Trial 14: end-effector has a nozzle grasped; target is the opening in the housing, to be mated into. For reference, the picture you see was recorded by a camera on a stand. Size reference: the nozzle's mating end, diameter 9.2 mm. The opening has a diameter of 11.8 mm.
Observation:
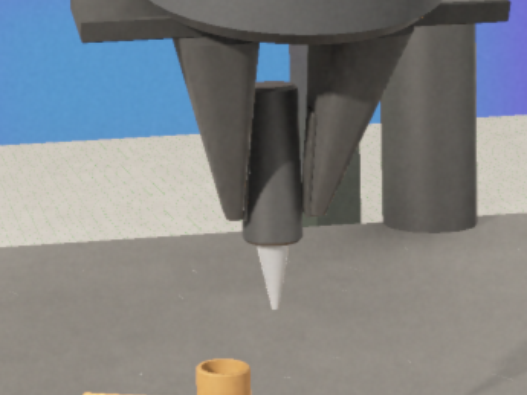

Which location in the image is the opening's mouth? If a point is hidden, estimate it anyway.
[223, 366]
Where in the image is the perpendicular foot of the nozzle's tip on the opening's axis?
[221, 316]
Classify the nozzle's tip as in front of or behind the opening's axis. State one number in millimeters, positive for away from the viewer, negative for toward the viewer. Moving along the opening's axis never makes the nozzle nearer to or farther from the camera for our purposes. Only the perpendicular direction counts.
+7.2
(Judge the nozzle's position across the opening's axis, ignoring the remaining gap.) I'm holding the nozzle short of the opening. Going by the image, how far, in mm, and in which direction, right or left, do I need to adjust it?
14.3 mm, left
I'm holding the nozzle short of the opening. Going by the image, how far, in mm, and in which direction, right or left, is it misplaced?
14.3 mm, right
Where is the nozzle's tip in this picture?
[275, 308]
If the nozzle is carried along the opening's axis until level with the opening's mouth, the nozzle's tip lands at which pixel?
[276, 358]
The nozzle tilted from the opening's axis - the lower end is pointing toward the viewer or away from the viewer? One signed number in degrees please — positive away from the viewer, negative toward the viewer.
0
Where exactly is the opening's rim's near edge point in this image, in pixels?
[222, 373]
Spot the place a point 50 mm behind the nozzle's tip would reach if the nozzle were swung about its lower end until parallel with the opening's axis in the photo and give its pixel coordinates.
[270, 125]
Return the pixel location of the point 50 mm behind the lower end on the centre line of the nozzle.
[268, 126]
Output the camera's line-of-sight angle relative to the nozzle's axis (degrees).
74°
